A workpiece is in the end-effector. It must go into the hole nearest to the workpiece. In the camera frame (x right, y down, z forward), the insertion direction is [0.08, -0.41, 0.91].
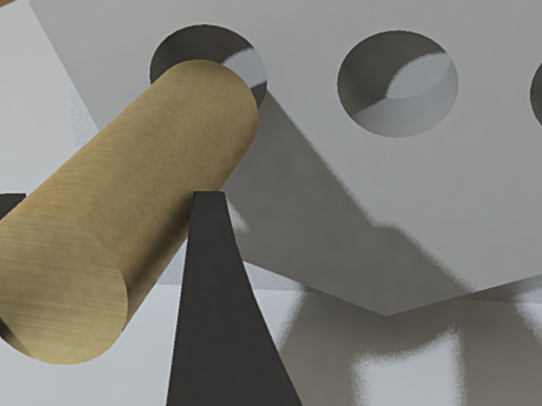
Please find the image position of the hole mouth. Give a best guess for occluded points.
[208, 78]

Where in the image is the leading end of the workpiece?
[203, 113]

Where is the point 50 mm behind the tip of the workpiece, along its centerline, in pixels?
[82, 251]

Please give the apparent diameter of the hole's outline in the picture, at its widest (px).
119 px

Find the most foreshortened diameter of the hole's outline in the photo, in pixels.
104 px

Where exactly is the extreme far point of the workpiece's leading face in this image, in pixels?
[186, 161]

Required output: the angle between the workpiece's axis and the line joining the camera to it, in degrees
26.9°

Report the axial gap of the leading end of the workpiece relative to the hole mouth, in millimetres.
5.4 mm

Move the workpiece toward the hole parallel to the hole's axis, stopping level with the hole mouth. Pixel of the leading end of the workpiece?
[208, 98]

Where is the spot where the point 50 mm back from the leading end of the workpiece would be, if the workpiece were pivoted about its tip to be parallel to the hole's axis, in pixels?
[139, 306]

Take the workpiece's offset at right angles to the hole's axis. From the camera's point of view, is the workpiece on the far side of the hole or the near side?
The far side

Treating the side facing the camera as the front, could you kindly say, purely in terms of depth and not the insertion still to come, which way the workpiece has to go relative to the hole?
Toward the front

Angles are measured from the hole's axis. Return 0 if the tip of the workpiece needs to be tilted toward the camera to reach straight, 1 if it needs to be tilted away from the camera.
0

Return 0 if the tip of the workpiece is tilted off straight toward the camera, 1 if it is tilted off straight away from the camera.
1

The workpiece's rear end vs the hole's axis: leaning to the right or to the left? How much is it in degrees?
Left, 10.2°

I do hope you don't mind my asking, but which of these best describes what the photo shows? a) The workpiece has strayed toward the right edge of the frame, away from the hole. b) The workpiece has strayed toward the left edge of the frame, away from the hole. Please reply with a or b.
a

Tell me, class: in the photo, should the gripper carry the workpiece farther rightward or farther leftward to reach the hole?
It should carry it farther leftward.
